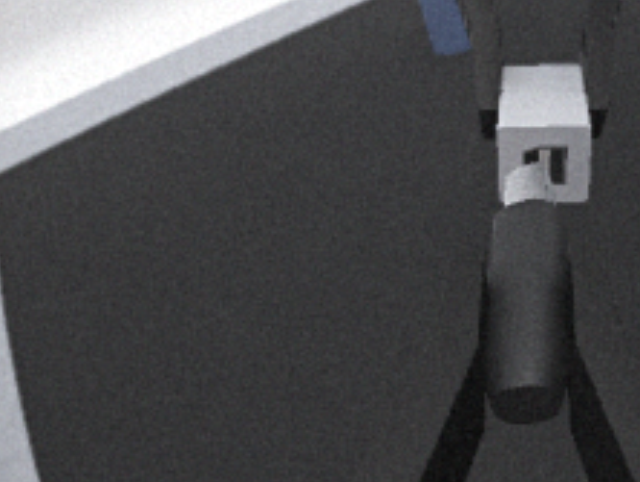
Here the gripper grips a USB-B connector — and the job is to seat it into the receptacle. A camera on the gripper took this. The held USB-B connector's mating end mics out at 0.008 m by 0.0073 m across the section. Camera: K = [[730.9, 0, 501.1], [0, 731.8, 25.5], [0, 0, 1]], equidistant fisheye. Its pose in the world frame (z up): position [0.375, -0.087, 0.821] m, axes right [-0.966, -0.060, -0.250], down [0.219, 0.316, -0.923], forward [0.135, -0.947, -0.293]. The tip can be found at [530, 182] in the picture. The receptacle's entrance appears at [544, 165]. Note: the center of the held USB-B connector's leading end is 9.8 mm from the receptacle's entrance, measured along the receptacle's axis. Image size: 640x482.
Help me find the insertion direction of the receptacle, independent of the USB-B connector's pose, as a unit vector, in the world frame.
[0.00, -0.99, 0.13]
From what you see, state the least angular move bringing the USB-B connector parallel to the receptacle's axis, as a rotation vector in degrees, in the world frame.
[-2, 0, 1]
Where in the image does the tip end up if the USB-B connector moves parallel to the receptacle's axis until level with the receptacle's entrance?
[530, 151]
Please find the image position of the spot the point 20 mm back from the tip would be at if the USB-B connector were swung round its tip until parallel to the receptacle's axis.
[531, 258]
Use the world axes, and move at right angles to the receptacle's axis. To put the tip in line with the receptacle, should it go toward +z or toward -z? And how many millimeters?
-z, 4.0 mm
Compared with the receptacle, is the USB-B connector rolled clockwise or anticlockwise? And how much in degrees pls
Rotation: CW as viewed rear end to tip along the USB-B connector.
anticlockwise, 18°
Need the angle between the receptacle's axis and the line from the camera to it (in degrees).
36°
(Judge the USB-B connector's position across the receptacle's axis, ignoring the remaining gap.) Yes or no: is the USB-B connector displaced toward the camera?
Yes
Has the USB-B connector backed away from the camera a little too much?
No
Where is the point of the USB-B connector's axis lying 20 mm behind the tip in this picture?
[529, 255]
